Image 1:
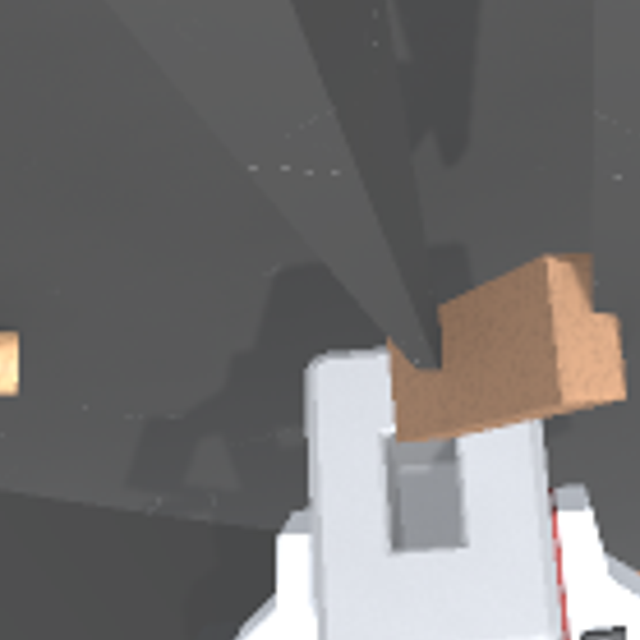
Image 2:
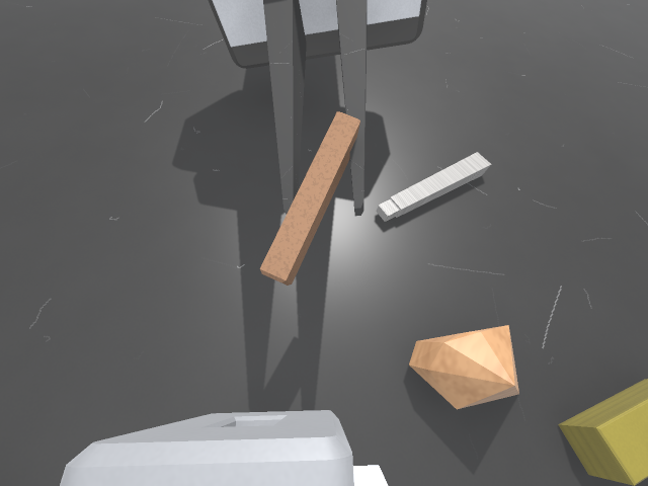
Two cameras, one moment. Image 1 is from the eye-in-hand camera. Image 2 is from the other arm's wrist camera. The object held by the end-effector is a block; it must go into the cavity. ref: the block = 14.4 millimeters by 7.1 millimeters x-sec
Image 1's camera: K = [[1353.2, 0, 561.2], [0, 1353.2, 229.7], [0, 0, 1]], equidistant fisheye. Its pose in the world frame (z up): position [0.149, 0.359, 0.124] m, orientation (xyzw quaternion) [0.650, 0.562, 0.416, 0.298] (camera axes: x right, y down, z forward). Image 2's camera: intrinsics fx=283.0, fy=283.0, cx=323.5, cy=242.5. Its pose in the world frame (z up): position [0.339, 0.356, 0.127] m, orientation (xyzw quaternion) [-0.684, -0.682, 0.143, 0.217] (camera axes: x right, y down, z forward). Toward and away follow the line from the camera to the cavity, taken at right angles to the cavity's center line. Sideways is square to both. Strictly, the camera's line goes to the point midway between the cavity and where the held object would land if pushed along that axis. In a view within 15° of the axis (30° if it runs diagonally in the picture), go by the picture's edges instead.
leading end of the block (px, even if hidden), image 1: (414, 386)
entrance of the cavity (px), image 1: (422, 487)
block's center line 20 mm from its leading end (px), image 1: (473, 366)
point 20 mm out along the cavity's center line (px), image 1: (406, 447)
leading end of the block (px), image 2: (275, 280)
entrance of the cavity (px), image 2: (250, 420)
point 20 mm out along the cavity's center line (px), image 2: (258, 320)
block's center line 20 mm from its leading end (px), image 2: (306, 215)
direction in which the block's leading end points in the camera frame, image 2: [-0.41, 0.89, -0.19]
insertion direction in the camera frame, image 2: [0.02, 0.89, -0.45]
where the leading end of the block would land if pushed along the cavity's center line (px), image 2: (268, 417)
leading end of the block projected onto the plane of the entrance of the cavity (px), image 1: (438, 457)
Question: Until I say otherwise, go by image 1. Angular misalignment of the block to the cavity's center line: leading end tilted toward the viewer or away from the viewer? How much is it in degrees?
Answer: 21.3 degrees away
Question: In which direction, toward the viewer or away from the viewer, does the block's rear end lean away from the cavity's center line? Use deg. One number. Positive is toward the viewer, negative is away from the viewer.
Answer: 21.3
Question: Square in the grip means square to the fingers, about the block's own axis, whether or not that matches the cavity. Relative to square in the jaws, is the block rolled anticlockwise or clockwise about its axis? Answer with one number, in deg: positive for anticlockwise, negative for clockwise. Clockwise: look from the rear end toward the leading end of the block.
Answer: 8.5
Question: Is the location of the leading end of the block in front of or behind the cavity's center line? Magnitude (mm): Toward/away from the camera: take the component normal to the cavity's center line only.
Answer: 3.6 mm behind
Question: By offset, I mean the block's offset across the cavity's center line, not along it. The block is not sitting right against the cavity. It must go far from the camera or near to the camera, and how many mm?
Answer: Near to the camera, by 3.6 mm.
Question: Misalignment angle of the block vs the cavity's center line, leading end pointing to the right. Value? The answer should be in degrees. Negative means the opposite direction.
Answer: -20.4
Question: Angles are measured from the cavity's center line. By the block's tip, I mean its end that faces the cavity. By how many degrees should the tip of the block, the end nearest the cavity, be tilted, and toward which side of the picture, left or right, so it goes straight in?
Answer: 20.4° to the right
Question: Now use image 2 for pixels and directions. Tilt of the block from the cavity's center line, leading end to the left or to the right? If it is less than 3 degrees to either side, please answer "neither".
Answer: left
